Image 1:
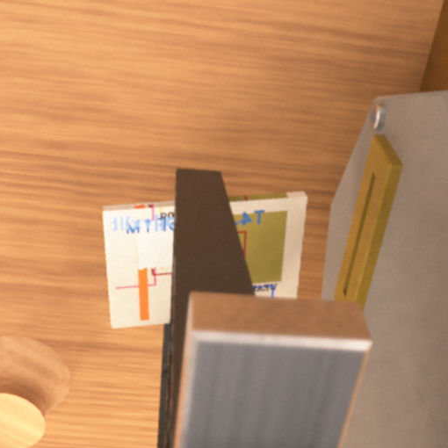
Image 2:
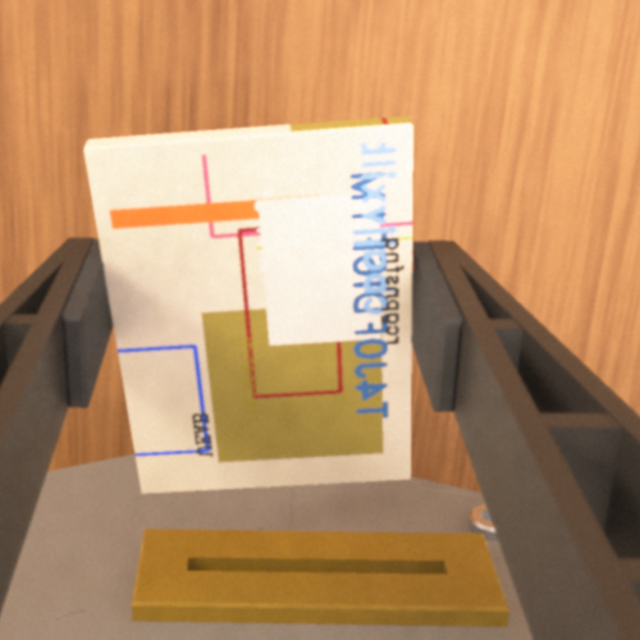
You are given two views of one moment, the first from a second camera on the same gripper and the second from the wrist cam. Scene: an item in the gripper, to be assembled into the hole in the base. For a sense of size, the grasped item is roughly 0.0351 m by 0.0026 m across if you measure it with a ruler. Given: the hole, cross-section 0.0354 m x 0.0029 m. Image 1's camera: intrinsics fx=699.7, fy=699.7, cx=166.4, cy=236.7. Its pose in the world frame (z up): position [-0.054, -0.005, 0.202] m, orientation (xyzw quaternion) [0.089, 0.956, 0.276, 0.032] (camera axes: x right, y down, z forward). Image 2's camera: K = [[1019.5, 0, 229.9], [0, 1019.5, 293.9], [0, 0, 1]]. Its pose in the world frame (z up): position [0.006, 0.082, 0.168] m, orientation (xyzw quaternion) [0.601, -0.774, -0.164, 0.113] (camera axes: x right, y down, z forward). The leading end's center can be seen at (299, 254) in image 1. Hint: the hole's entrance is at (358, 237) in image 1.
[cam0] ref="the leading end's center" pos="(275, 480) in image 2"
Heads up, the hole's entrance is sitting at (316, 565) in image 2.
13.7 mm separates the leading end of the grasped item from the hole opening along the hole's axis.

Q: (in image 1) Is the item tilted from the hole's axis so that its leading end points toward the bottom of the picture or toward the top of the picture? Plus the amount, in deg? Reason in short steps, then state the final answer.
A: Leading end at (299, 254)
30 mm back along its center line: (182, 263)
If it were straight, that would be at (182, 247)
The difference has a component of 16.6 px toward the bottom of the picture
At about 3.98 px/mm, that's 16.6 / 3.98 = 4.2 mm
Its tail end leans asin(4.2 / 30) = 8° that way, so its leading end points toward the top of the picture
Final answer: 8° up
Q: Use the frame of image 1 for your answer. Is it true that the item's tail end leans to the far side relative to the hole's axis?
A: no
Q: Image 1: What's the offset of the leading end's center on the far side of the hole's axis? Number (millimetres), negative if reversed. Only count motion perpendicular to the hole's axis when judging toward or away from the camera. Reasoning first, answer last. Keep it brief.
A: Image 1: leading end at (299, 254), hole at (358, 237)
Image 2: leading end at (275, 480), hole at (316, 565)
Let g be the gap along the axis, d the offset away from image 1's camera, and s the offset downward in image 1
s ≈ 5.1 mm
In image 1 it looks 14.0 mm out along the axis: 0.96 g + 0.29 d = 14.0
In image 2 it looks -5.9 mm across the axis (right is positive): -0.6 d - 0.8 s = -5.9
Solving: g = 13.7 mm, d = 3.0 mm
Final answer: 3.0
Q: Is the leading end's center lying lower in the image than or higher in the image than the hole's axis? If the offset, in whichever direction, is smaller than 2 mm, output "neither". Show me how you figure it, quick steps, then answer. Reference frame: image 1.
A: Leading end at (299, 254), hole at (358, 237)
Gap along the axis ≈ 13.7 mm
Pushed straight in, it lands at (353, 257)
Its miss has a component of 20.4 px toward the bottom of the picture
Scale that way ≈ 3.96 px/mm
Offset = 20.4 / 3.96 = 5.2 mm
Final answer: lower
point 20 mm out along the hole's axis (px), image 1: (278, 232)
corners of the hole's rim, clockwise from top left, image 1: (372, 171), (375, 177), (345, 297), (343, 290)
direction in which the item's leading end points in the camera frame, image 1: [0.99, -0.08, 0.09]
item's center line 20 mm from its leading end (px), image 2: (264, 354)
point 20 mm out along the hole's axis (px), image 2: (321, 439)
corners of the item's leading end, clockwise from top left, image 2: (143, 481), (407, 466), (410, 480), (141, 494)
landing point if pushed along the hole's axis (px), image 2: (273, 566)
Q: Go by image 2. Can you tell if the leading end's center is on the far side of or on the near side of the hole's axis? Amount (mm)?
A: 0.6 mm to the near side
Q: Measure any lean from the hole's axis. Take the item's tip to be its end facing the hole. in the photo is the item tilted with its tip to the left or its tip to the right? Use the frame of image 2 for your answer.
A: right
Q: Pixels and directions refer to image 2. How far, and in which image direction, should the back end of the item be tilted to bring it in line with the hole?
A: 4° to the right
